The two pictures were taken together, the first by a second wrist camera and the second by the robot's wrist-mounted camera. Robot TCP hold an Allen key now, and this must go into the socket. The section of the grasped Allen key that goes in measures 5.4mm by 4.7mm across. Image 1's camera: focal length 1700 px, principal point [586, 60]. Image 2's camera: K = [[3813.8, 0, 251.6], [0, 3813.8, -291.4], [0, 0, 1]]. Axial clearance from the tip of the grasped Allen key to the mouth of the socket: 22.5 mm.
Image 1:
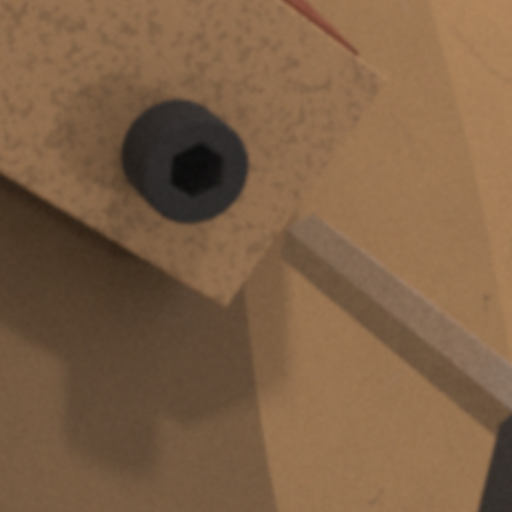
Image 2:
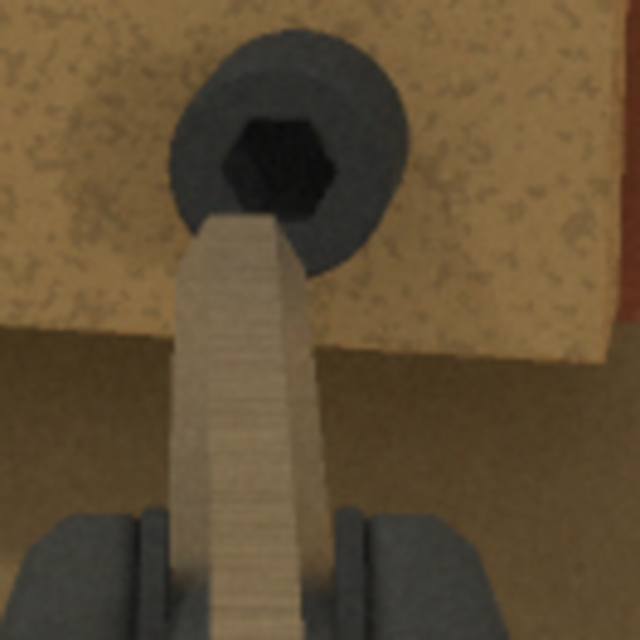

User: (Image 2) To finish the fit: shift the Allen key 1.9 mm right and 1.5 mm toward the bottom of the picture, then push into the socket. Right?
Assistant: Not yet. That move goes the wrong way. Swing the Allen key's tail end 10° left, pivoting on its leading end. Move the Allen key 1.9 mm left and 1.5 mm toward the bottom of the picture. Then slide it straight in.
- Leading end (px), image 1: [305, 240]
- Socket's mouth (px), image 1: [197, 172]
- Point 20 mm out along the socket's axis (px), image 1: [267, 236]
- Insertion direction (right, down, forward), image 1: [-0.50, -0.23, 0.84]
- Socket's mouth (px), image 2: [278, 172]
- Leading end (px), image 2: [240, 268]
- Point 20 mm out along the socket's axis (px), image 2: [205, 286]
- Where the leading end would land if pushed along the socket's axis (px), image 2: [318, 142]
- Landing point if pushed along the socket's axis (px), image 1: [221, 168]
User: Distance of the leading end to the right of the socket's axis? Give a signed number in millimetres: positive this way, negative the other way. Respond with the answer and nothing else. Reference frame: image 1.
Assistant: +2.5
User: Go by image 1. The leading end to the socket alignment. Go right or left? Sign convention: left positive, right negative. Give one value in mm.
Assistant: +2.5
